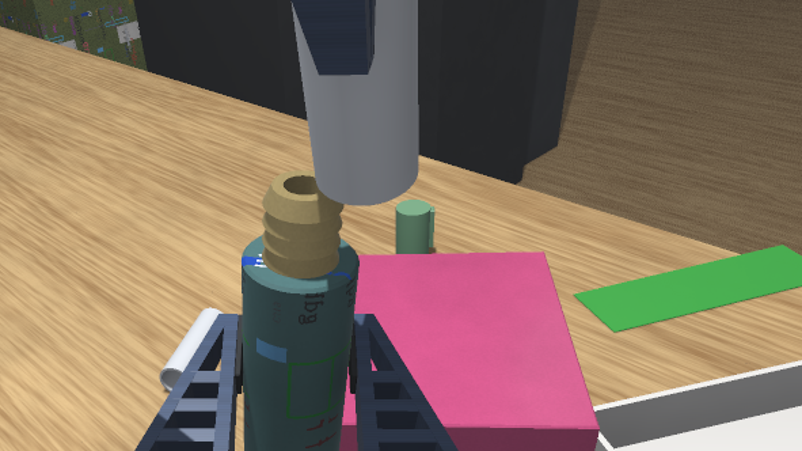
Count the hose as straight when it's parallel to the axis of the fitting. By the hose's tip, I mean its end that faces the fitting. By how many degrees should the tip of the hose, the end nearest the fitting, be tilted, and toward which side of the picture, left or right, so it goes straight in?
9° to the left
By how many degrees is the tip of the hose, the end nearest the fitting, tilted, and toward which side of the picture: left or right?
9° to the right
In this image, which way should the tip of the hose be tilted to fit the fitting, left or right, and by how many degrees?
Left, 9 degrees
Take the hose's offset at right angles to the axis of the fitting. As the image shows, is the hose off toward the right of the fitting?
Yes
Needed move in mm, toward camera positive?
-1.0 mm
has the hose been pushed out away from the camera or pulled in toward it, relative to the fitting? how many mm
pulled in toward the camera, 1.0 mm
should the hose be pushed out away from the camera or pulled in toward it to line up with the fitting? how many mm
pushed out away from the camera, 1.0 mm
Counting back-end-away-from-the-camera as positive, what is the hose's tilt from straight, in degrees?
-11 degrees
